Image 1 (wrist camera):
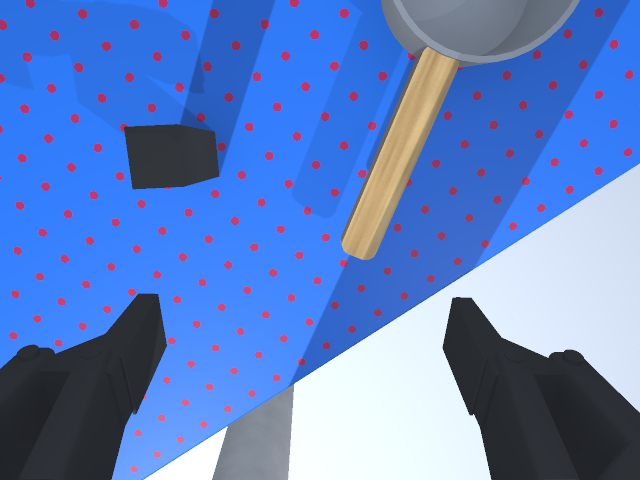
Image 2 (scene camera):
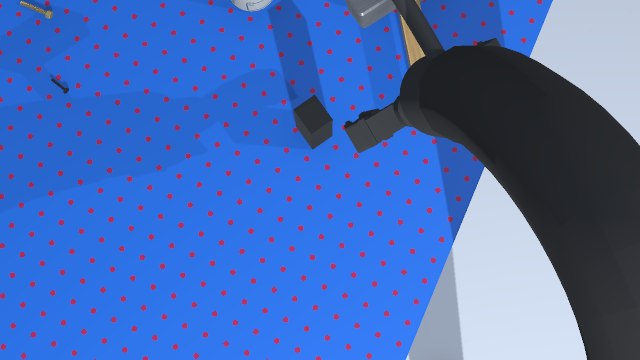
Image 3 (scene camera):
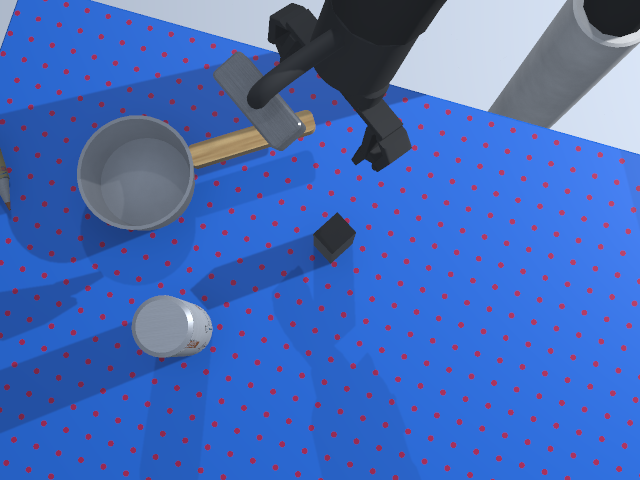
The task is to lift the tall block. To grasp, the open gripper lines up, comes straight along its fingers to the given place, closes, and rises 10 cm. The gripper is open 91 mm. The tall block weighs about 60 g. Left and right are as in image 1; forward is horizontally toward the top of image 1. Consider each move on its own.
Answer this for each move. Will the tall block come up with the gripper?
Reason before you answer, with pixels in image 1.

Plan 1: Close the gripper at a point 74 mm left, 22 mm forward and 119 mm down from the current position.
Open fingertips: (99, 206) and (258, 208)
Their height above the table: 55 mm
Way in: clear.
Between the pads: nothing. They close 3 mm to the side of it.
Answer: No.

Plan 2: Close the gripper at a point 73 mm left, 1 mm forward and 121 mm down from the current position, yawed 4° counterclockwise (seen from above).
Open fingertips: (106, 245) and (260, 237)
Their height above the table: 53 mm
Way in: clear.
Between the pads: nothing. They close 25 mm to the side of it.
Answer: No.

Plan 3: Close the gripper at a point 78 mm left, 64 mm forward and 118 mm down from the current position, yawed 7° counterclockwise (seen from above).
Open fingertips: (85, 141) and (248, 123)
Their height above the table: 56 mm
Way in: clear.
The fingers overlap it by 34 mm from their tips.
Width at the pads: 26 mm
Once gripped, the pads press on it head-on.
Weight: about 60 g
Center of mass: (180, 156)
The pads can hold that.
Answer: Yes.
